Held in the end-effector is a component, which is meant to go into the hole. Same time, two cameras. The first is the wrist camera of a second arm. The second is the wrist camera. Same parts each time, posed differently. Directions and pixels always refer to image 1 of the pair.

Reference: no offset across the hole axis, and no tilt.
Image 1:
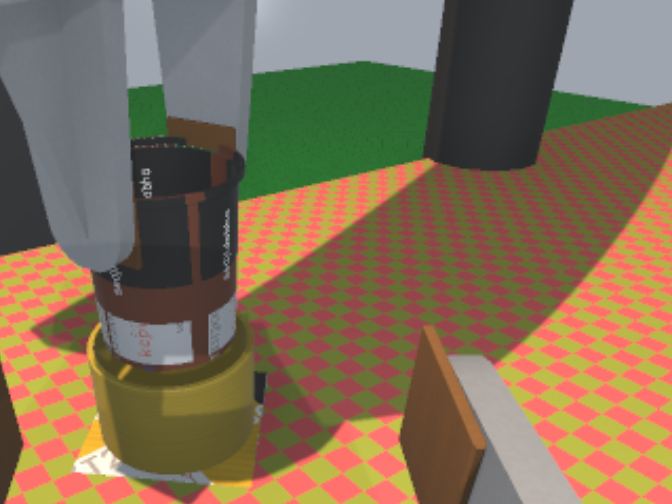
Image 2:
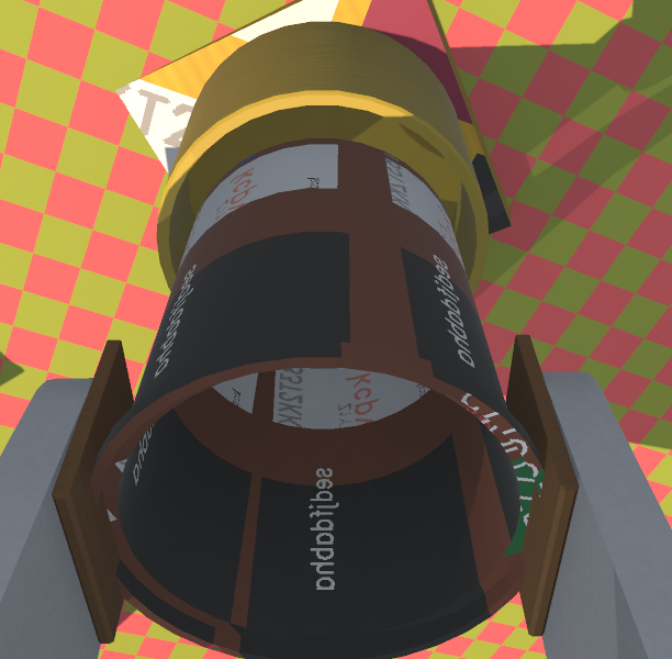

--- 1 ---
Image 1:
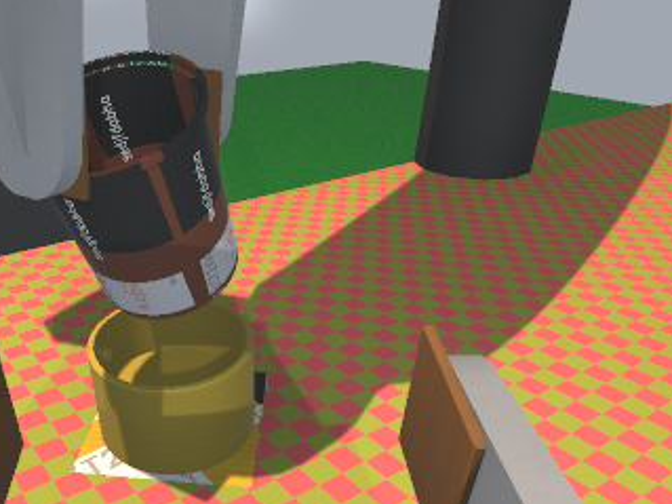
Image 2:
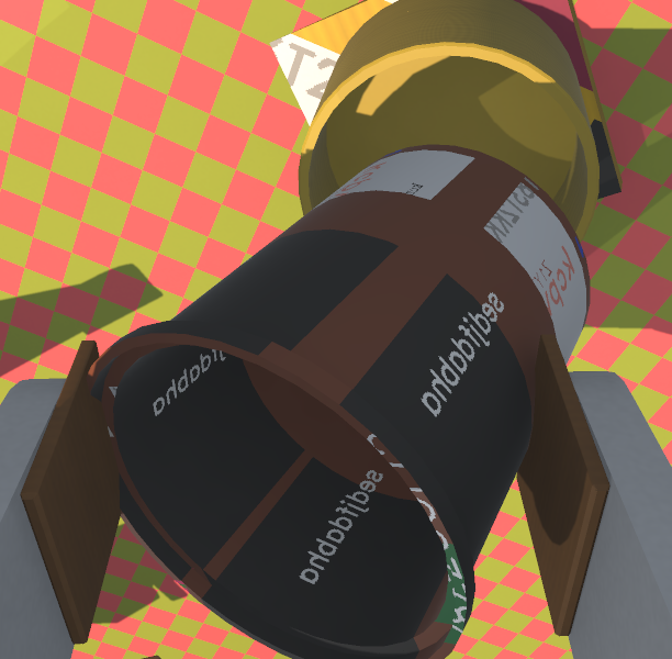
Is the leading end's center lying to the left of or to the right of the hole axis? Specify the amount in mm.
1.4 mm right
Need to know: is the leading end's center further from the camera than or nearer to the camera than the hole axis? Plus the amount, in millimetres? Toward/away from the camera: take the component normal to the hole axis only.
1.4 mm further
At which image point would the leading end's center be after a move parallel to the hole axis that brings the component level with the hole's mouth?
x=175, y=334

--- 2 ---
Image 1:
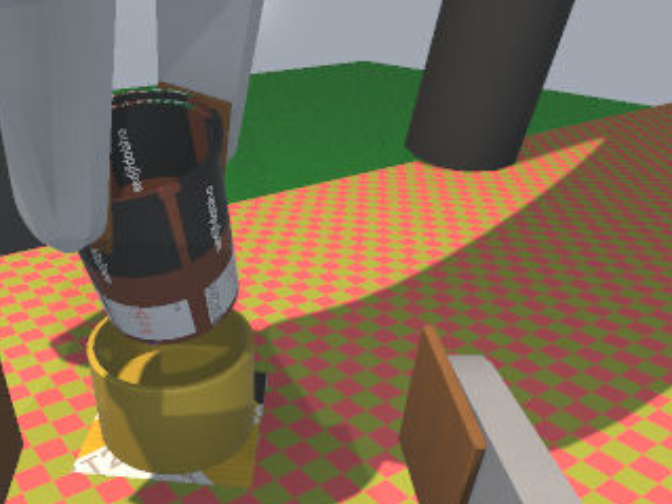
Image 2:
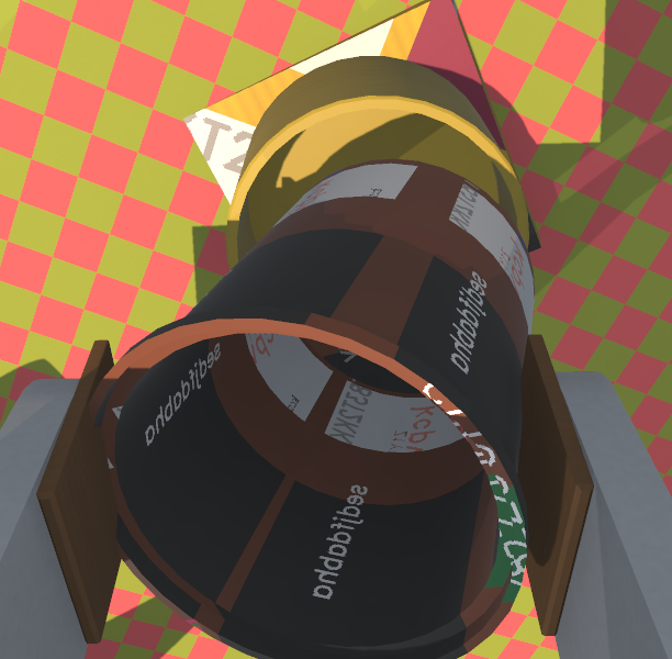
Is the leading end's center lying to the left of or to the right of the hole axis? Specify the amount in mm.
1.4 mm right
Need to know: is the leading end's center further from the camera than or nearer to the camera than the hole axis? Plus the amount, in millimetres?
2.1 mm further
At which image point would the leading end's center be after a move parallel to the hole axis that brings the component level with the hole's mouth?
x=175, y=333

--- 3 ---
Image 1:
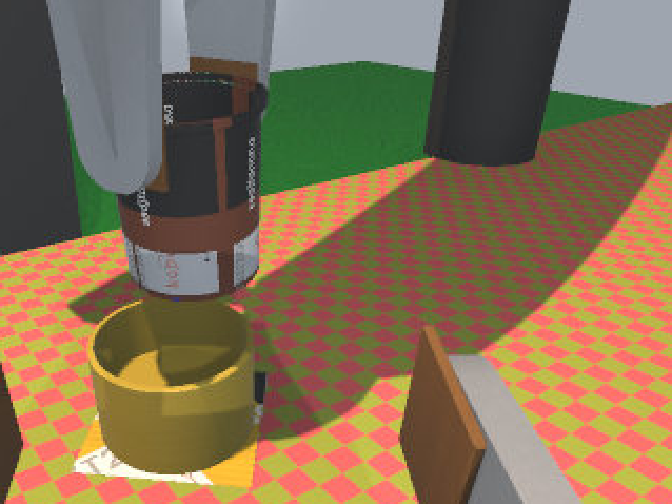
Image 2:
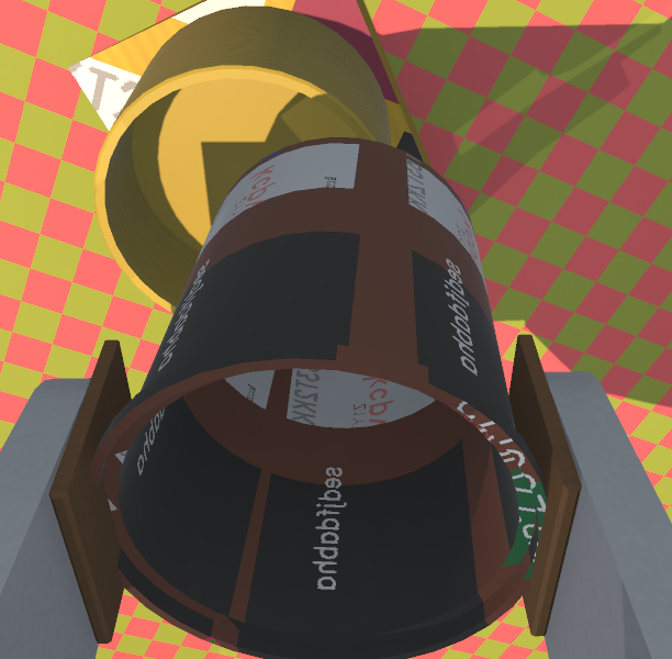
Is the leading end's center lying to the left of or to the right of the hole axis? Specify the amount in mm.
8.1 mm right
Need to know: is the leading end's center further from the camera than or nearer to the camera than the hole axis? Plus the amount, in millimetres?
13.1 mm further
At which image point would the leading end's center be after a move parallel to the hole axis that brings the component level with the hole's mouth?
x=197, y=311

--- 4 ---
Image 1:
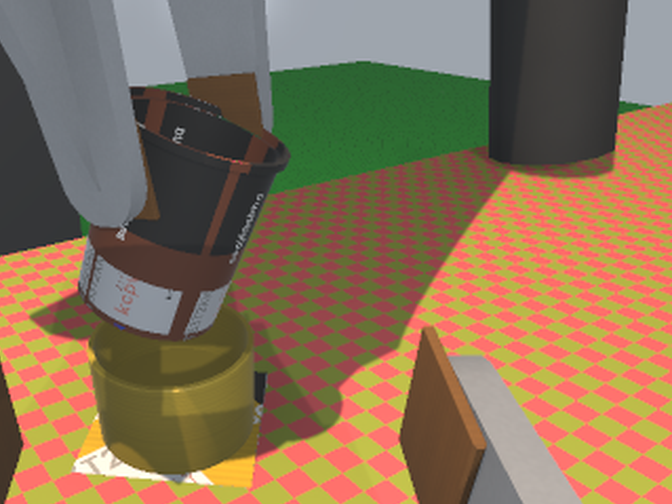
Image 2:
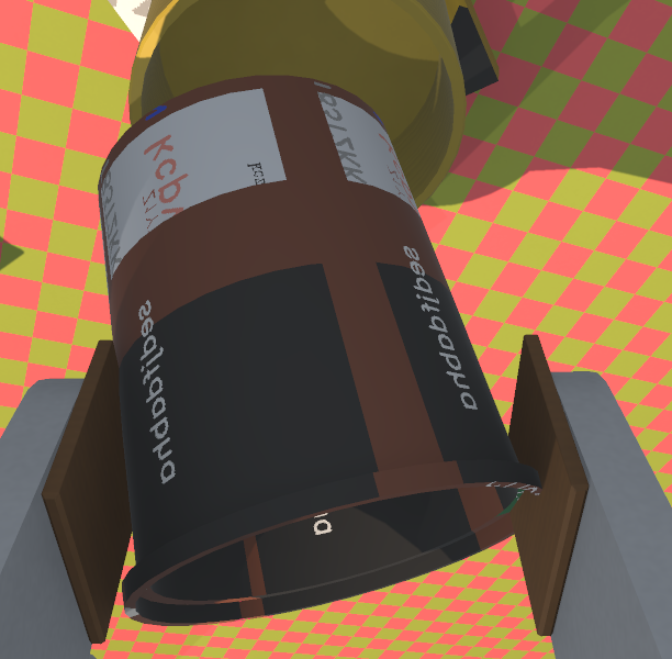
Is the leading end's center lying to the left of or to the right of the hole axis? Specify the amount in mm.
5.2 mm left
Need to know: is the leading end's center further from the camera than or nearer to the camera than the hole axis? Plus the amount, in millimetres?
3.3 mm nearer
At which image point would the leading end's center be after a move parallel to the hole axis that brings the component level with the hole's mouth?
x=153, y=346
